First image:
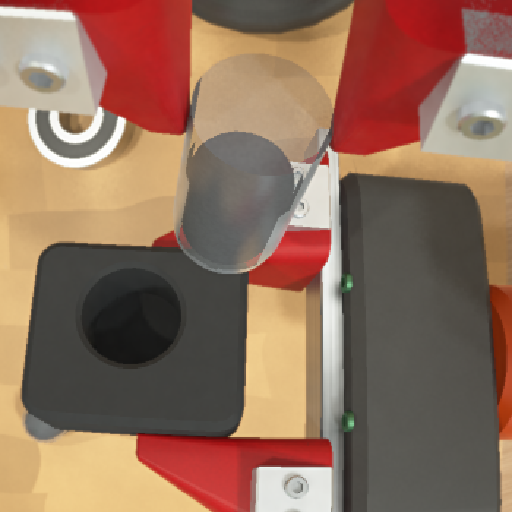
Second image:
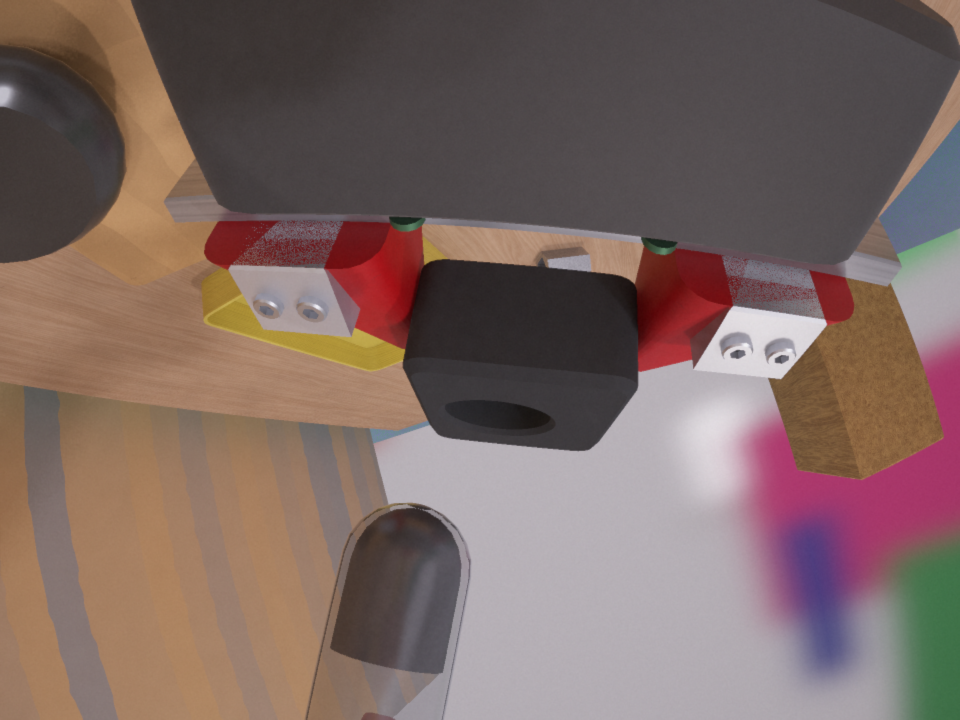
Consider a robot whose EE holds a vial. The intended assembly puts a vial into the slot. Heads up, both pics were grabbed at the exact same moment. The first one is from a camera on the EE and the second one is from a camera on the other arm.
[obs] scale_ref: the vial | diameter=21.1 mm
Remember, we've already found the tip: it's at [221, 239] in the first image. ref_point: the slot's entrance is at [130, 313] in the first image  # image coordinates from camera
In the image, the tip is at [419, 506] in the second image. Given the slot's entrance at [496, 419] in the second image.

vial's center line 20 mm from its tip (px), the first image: [236, 193]
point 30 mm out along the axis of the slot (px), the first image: [113, 271]
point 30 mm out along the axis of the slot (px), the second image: [479, 562]
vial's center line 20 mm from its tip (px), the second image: [394, 623]
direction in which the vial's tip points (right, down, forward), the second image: [0.17, -0.85, 0.49]
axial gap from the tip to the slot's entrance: 22.1 mm
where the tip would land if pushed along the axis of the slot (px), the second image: [438, 382]
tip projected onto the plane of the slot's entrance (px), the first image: [220, 274]

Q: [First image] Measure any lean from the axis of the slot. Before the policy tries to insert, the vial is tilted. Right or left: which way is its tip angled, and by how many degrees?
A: Left, 7 degrees

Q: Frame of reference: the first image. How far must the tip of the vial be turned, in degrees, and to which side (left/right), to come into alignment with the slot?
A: 7 degrees, right

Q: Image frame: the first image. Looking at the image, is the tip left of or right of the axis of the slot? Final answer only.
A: right

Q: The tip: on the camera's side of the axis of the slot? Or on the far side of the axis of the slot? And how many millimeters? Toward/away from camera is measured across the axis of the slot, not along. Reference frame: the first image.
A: 5.9 mm to the far side

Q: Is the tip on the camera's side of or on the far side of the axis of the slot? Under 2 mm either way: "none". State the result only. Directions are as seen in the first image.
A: far side

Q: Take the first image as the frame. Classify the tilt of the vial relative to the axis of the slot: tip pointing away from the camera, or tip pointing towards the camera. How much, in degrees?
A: 1° towards

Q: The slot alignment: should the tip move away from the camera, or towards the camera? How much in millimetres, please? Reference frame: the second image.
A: 18.5 mm away

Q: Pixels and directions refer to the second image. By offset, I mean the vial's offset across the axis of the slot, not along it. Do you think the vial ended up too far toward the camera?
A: Yes
